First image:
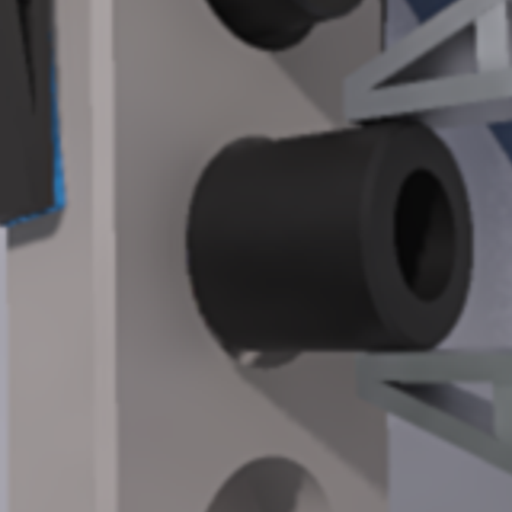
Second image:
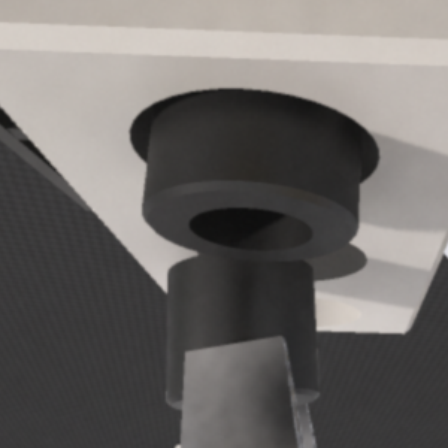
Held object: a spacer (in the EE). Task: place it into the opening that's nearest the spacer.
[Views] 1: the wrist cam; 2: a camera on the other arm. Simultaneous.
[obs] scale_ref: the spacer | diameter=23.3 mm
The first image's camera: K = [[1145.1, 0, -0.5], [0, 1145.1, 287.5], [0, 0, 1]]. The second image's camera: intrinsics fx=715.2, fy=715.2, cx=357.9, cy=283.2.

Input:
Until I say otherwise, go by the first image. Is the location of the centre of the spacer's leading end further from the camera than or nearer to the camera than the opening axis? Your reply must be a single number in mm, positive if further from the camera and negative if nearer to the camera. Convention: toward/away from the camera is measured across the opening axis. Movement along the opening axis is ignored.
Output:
-6
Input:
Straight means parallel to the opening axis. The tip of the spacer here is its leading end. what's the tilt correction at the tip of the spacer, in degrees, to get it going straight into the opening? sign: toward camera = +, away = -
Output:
-5°
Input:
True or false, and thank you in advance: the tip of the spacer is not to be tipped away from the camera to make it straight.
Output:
False
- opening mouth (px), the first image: (264, 252)
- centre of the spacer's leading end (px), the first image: (249, 247)
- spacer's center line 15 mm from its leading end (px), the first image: (372, 238)
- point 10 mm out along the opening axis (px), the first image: (337, 246)
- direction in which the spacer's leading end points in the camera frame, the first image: [-0.69, 0.04, 0.72]
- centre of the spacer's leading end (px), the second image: (241, 274)
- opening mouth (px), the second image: (282, 258)
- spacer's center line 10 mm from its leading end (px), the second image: (243, 334)
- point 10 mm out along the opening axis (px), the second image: (279, 318)
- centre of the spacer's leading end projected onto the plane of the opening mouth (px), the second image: (243, 256)
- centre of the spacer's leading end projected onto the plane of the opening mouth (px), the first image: (228, 249)
